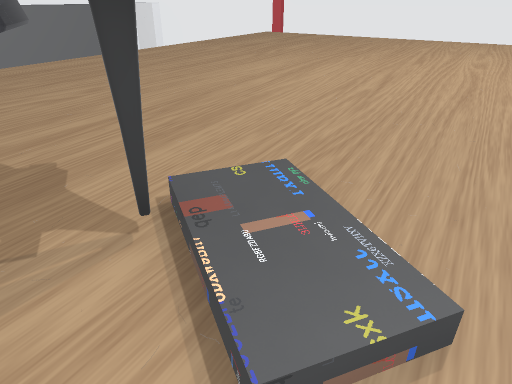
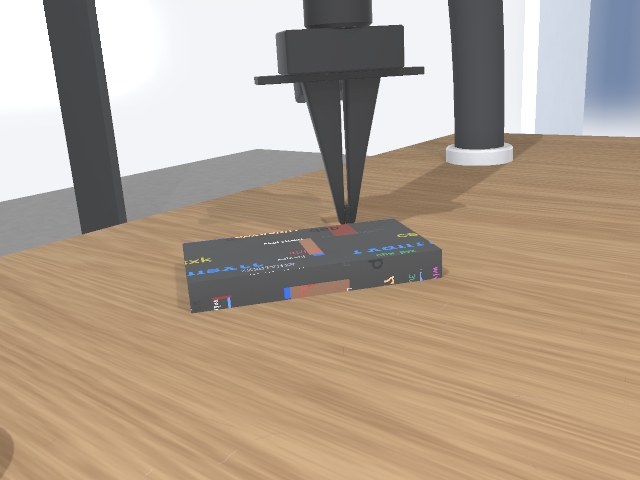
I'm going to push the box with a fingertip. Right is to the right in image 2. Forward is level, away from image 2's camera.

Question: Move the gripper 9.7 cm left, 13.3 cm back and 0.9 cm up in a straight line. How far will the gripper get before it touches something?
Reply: About 2.7 cm
